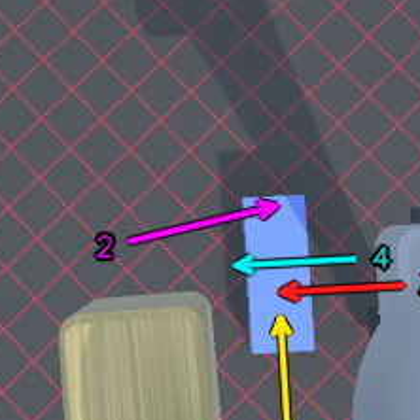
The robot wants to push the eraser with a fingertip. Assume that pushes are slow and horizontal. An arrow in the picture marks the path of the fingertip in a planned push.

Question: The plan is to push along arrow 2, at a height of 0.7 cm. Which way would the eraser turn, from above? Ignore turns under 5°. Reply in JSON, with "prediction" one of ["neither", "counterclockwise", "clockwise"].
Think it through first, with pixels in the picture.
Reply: The push goes from [130, 241] to [275, 206].
In the picture, it goes mostly right.
The center of mass is at [277, 272].
The push's line passes above the center of mass.
Pushing right, above the center of mass, turns it clockwise.
Answer: {"prediction": "clockwise"}
